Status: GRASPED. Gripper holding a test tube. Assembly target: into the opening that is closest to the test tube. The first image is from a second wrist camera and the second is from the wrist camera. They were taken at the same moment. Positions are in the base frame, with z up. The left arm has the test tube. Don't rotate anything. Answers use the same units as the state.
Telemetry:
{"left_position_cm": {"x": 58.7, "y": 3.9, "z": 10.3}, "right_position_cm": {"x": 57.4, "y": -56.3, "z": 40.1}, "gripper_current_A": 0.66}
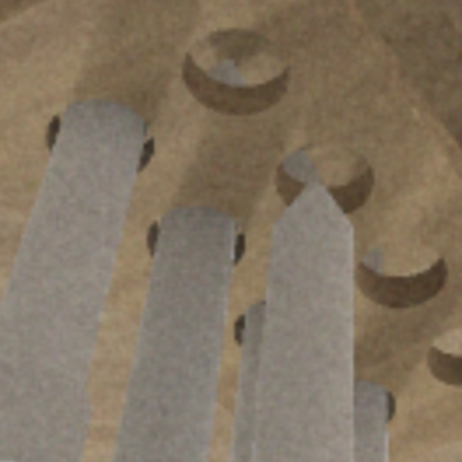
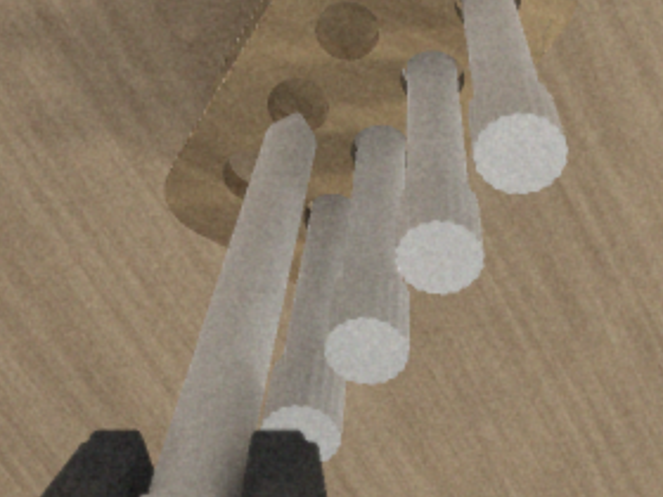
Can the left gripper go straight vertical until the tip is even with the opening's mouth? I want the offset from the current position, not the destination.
{"x": 0.0, "y": 0.0, "z": -0.2}

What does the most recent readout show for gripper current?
0.66 A
